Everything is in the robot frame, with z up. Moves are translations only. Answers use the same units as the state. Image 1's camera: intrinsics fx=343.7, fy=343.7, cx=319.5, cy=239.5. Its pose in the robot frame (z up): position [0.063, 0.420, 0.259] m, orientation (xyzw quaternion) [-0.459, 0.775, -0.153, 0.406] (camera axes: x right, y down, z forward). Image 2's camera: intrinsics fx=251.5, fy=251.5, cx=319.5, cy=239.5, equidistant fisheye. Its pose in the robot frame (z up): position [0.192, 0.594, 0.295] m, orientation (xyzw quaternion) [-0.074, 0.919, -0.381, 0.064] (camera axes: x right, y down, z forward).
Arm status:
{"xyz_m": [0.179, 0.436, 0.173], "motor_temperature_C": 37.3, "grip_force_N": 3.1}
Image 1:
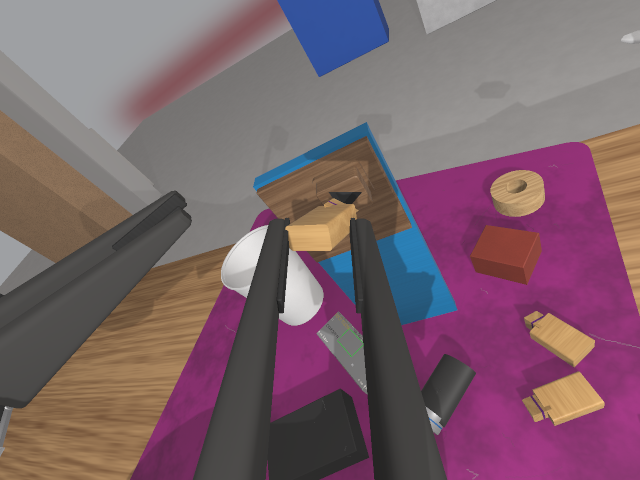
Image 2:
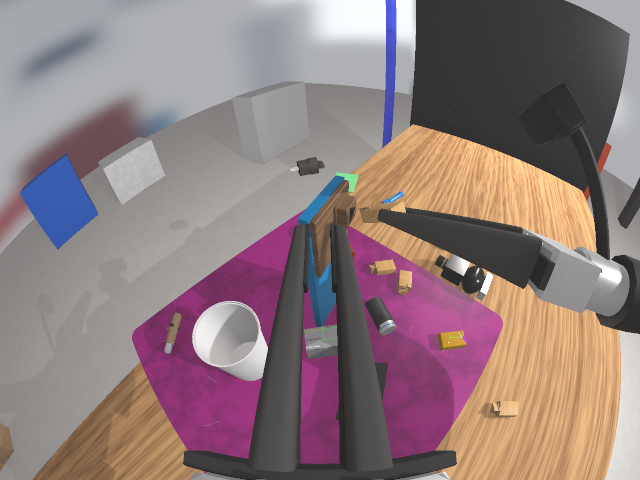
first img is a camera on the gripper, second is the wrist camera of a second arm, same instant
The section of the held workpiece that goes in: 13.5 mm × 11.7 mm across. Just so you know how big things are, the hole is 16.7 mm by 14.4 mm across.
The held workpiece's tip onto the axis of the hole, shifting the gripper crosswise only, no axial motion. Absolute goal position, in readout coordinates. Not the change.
[0.179, 0.436, 0.171]
